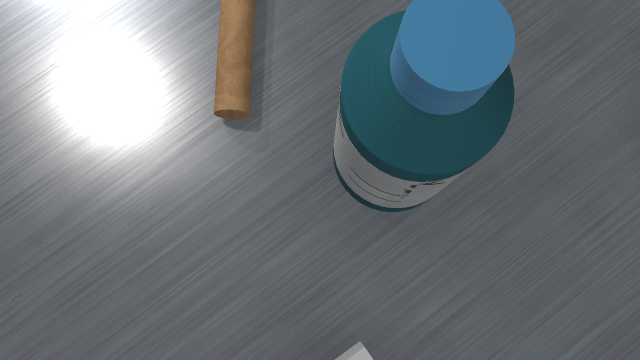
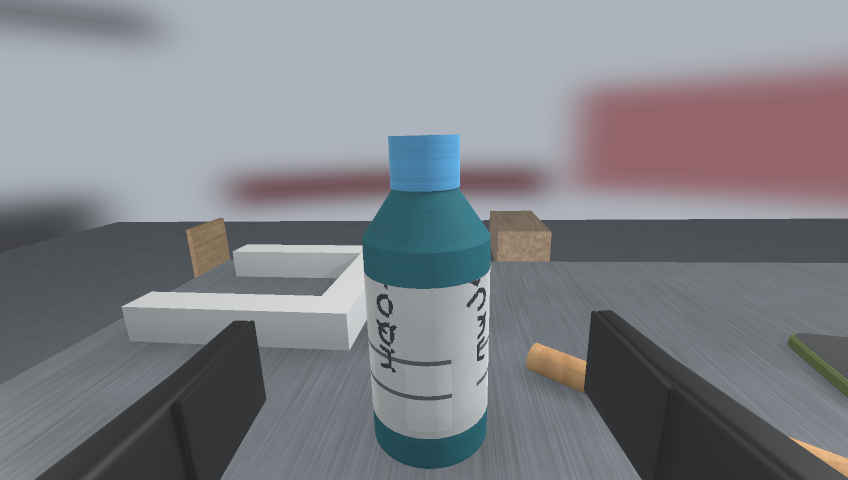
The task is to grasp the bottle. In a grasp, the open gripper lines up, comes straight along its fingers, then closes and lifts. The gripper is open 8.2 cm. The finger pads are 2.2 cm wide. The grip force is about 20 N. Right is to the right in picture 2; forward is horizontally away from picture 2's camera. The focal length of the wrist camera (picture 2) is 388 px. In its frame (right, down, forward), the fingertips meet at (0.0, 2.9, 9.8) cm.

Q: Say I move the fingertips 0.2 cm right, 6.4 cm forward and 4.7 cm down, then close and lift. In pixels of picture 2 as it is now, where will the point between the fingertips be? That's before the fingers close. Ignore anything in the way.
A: (430, 369)

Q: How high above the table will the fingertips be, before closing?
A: 3.4 cm

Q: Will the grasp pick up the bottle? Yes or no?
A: Yes
